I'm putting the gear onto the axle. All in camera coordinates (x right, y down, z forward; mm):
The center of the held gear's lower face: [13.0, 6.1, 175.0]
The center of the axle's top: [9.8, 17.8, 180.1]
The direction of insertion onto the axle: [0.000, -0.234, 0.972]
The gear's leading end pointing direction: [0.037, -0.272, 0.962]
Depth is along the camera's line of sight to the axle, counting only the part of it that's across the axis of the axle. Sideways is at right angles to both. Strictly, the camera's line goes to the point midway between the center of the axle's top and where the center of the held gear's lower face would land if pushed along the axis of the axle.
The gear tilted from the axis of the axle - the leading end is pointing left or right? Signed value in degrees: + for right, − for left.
2.5
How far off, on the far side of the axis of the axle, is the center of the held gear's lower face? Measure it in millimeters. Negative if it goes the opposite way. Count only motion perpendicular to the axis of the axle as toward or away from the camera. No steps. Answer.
-11.5
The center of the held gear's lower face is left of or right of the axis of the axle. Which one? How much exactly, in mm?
right, 5.7 mm
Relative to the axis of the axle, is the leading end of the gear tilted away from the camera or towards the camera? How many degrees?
towards, 1.8 deg
